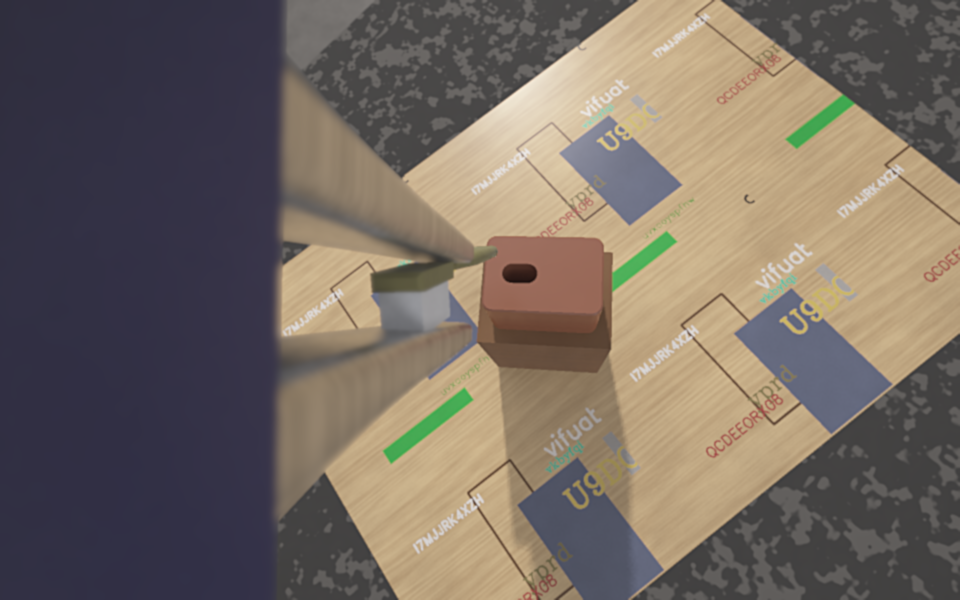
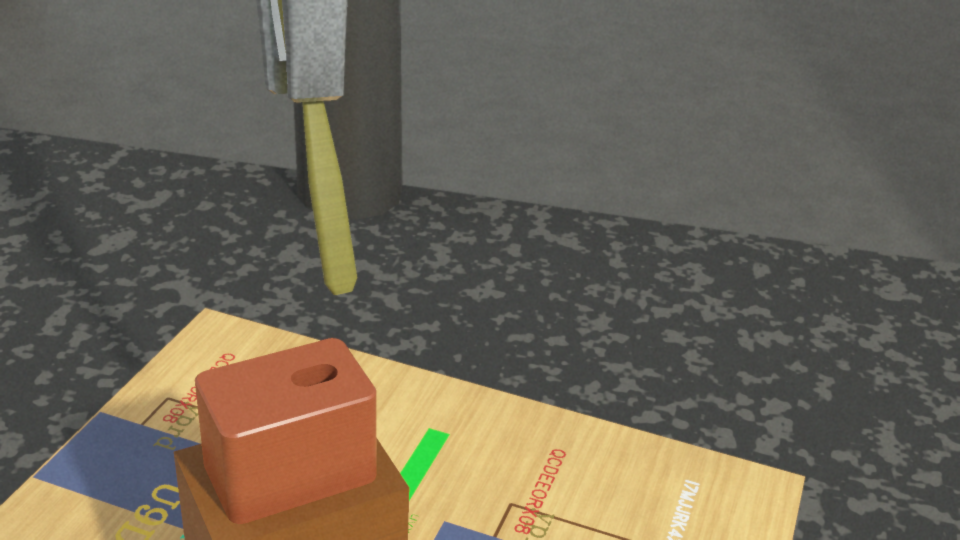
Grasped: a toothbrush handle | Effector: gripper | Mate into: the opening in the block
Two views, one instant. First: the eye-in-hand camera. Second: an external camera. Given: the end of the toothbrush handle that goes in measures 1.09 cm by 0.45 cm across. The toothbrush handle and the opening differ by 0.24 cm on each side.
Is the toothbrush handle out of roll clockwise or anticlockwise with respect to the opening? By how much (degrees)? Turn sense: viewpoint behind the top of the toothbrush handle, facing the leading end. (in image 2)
Anticlockwise, 3 degrees
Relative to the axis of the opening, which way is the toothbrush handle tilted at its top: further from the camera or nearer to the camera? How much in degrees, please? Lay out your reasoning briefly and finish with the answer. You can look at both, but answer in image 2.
If it were straight, the toothbrush handle would be seen about 55° from end-on
It's seen about 79° from end-on
Its top leans 79 - 55 = 24° further from the camera, so its leading end points nearer to the camera
So: Further, 24 degrees
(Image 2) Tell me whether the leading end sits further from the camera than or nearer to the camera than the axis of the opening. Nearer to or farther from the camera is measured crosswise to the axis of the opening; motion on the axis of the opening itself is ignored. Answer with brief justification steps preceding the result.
Image 2: leading end at (342, 292), opening at (314, 375)
Image 1: leading end at (485, 251), opening at (519, 273)
Let g be the gap along the axis, d the offset away from image 2's camera, and s the offset to the right in image 2
s ≈ 9.8 mm
In image 2 it looks 25.8 mm out along the axis: 0.78 g + 0.62 d - 0.01 s = 25.8
In image 1 it looks 11.4 mm out along the axis: 0.32 g - 0.76 d + 0.57 s = 11.4
Solving: g = 29.4 mm, d = 4.7 mm
So: Further
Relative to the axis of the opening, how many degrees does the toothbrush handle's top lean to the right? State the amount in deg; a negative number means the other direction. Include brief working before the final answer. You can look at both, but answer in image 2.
Leading end at (342, 292)
50 mm back along its center line: (318, 136)
If it were straight, that would be at (340, 153)
The difference has a component of 21.4 px to the left
At about 3.33 px/mm, that's 21.4 / 3.33 = 6.4 mm
Its top leans asin(6.4 / 50) = 7° that way, so its leading end points to the right
So: -7
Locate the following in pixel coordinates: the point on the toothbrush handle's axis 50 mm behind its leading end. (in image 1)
(454, 262)
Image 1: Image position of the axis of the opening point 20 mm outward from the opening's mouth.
(515, 257)
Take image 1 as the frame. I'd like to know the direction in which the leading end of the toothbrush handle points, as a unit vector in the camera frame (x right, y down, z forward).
[0.19, -0.16, 0.97]
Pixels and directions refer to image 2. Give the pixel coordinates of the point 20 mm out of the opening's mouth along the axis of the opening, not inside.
(312, 326)
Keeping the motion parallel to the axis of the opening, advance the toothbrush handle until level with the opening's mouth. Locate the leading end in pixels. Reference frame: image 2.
(344, 364)
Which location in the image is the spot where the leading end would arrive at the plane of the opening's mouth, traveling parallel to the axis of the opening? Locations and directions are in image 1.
(494, 274)
